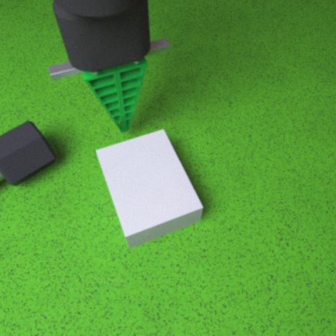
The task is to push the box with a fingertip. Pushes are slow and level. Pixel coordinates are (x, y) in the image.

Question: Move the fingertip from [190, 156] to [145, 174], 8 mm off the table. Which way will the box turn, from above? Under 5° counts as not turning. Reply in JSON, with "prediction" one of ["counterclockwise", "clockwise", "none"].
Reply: {"prediction": "counterclockwise"}
